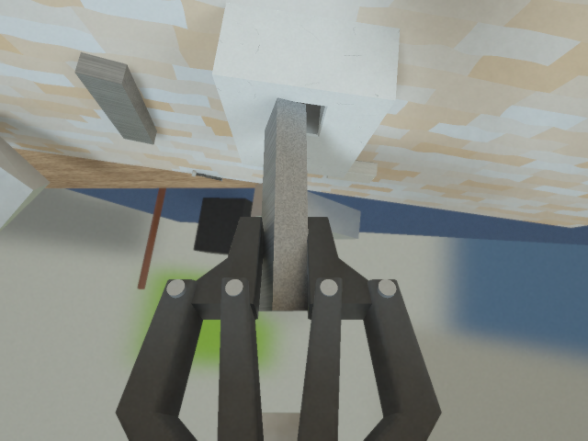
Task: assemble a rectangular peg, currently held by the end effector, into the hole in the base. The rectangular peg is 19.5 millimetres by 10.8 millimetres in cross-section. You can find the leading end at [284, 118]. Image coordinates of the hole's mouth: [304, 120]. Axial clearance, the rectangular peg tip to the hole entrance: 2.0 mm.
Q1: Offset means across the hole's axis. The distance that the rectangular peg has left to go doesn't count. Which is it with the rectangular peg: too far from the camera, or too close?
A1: Too close to the camera, 3.3 mm.
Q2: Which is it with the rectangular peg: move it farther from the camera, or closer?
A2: Move it farther from the camera, 3.3 mm.
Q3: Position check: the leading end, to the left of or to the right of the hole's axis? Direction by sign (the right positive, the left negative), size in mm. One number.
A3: -8.1
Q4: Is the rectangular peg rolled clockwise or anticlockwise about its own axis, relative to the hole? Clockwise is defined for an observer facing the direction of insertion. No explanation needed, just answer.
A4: clockwise
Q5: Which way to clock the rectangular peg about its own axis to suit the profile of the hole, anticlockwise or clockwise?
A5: anticlockwise
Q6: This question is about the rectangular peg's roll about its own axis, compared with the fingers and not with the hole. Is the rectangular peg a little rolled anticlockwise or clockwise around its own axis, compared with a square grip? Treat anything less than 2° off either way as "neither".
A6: clockwise
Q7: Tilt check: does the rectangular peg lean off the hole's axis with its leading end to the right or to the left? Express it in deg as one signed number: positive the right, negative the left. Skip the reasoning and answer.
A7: -6
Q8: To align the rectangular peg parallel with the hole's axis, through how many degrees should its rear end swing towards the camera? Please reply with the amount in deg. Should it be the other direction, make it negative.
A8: -8
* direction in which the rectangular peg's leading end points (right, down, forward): [0.00, -0.95, 0.31]
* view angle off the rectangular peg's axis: 52°
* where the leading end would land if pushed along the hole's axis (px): [284, 113]
